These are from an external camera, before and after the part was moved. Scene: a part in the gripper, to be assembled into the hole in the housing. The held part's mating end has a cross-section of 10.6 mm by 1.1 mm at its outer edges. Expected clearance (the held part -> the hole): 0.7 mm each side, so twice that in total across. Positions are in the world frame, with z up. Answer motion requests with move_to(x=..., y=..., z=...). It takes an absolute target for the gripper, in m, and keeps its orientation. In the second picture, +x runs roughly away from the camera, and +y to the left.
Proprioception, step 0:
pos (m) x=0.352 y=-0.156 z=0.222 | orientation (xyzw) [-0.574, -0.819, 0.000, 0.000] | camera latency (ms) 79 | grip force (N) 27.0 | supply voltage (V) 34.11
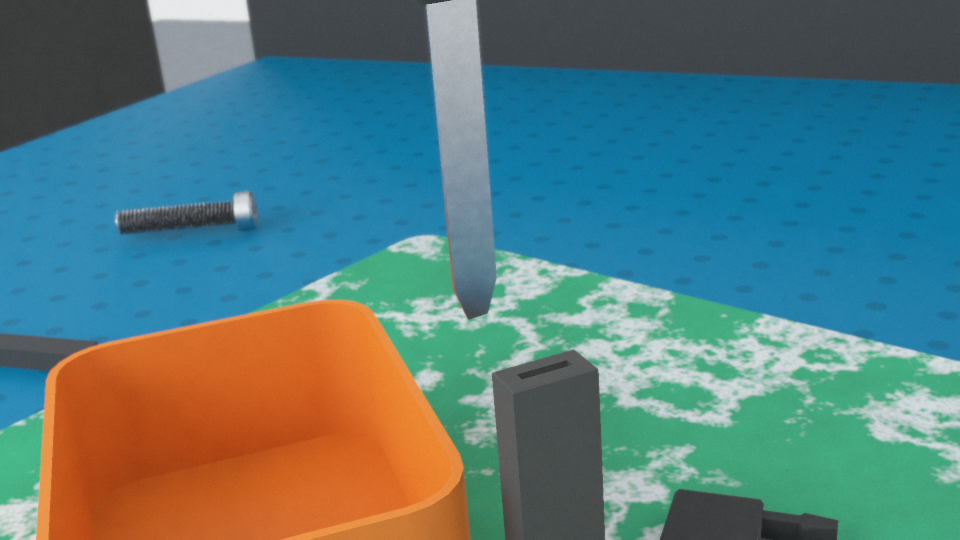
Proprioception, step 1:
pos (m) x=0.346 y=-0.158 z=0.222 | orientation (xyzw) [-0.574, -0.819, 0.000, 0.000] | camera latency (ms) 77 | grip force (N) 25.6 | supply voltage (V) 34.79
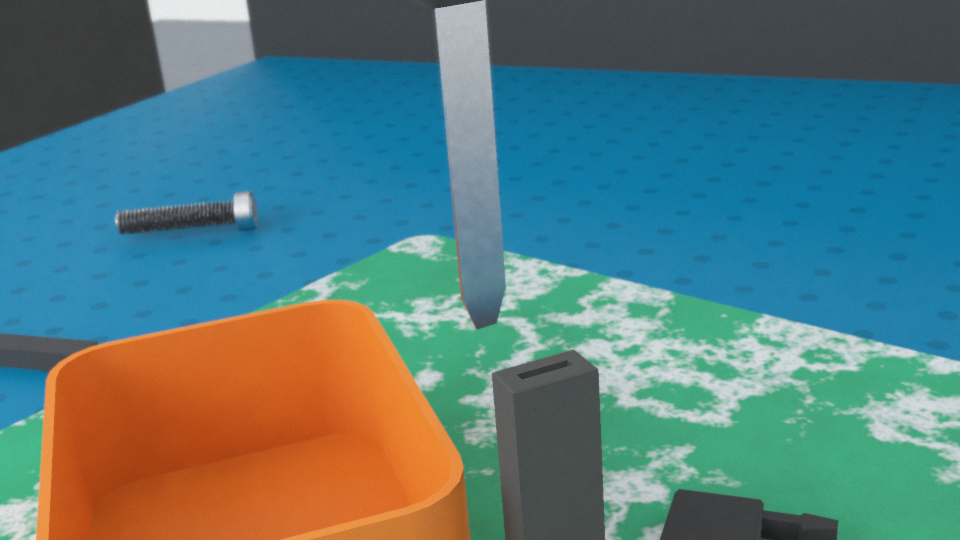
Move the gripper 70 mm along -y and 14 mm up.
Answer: move_to(x=0.346, y=-0.228, z=0.236)

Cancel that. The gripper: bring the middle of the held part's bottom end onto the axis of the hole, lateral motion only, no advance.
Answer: move_to(x=0.336, y=-0.169, z=0.222)

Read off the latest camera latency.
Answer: 77 ms
